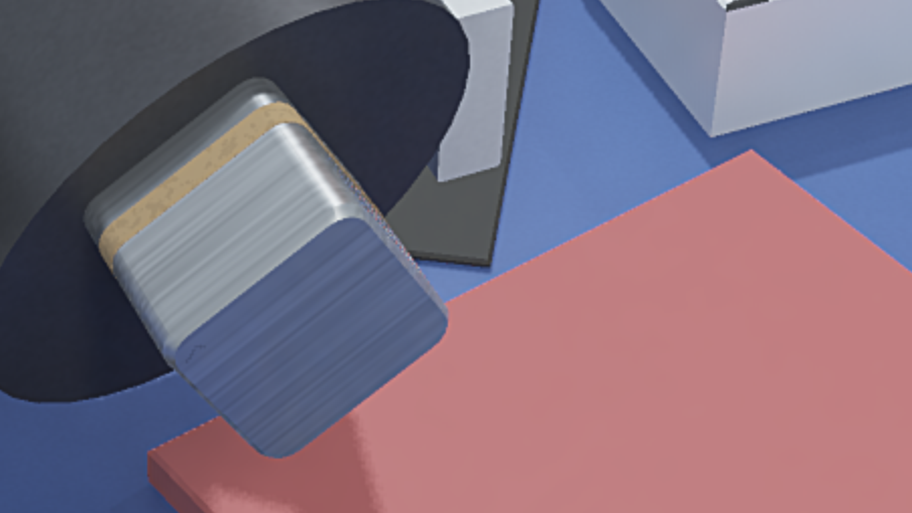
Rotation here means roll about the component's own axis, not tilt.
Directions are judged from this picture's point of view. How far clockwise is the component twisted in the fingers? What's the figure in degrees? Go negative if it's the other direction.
-30.6
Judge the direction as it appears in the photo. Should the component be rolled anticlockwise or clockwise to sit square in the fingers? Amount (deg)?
Clockwise, 30.6°
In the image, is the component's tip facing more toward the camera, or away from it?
Toward
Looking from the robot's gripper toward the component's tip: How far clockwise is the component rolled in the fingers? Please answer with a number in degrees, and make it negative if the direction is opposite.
30.6
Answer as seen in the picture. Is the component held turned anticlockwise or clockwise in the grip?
Anticlockwise
